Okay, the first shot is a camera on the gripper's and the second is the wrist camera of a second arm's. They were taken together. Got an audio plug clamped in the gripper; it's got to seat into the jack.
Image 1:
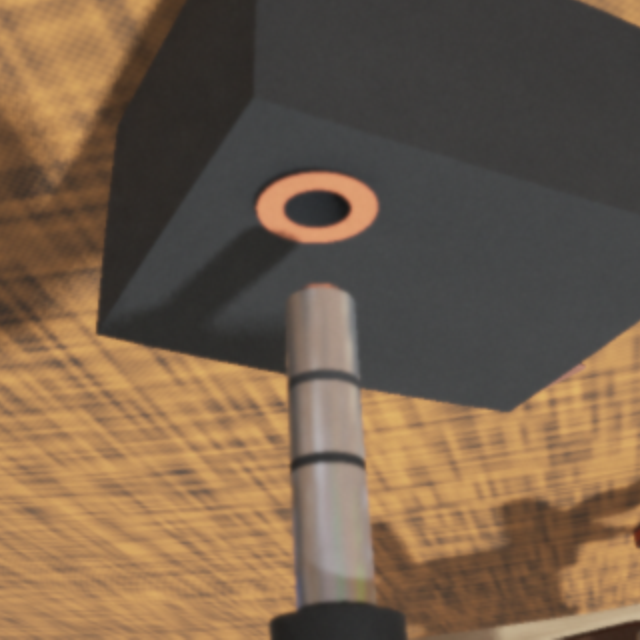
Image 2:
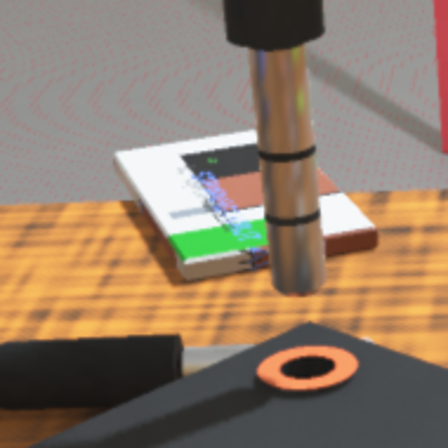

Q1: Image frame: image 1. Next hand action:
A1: It's lined up and straight, so push it straight in.
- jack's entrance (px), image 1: (317, 209)
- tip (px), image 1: (319, 295)
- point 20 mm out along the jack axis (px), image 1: (325, 398)
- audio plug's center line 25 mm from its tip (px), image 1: (333, 561)
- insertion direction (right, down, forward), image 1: [-0.11, -0.76, 0.65]
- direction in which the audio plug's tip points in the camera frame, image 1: [-0.11, -0.76, 0.64]
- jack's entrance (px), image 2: (307, 367)
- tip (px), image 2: (300, 289)
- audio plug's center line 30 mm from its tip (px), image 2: (275, 34)
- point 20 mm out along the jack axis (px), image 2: (292, 206)
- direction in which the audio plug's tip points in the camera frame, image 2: [0.06, 0.91, 0.40]
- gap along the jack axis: 9.8 mm
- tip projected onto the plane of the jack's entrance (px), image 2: (307, 367)
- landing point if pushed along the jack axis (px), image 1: (316, 208)
